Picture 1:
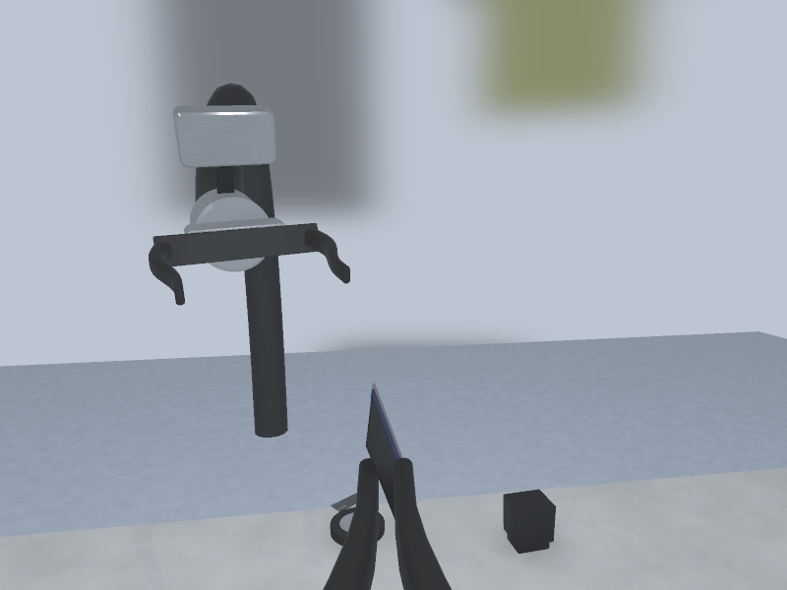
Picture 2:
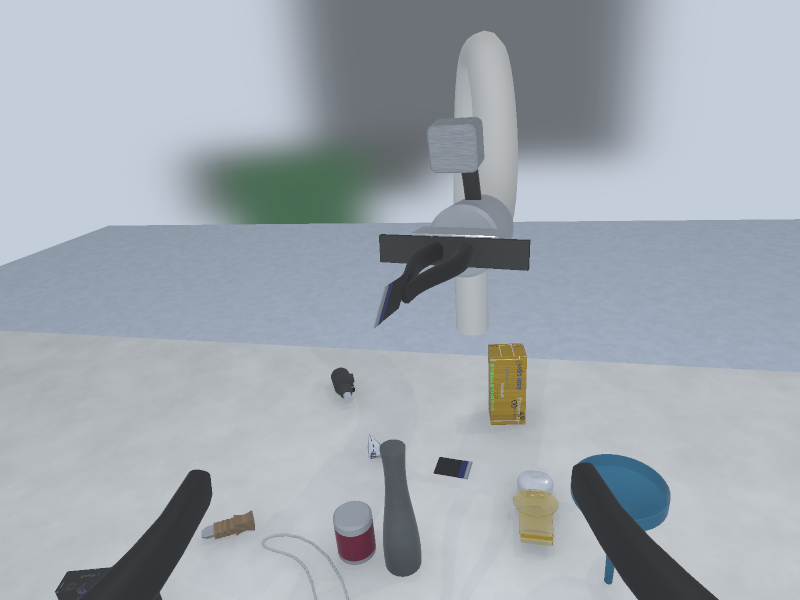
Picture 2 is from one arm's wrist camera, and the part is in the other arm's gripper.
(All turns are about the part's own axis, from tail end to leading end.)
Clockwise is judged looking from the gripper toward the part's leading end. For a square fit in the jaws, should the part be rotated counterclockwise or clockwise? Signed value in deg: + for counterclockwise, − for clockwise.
-18
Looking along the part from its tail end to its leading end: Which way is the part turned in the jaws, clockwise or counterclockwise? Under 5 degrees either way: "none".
counterclockwise
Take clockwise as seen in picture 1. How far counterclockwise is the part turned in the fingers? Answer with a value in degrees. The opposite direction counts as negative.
18
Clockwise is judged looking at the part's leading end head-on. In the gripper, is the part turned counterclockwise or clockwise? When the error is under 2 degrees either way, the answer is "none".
clockwise
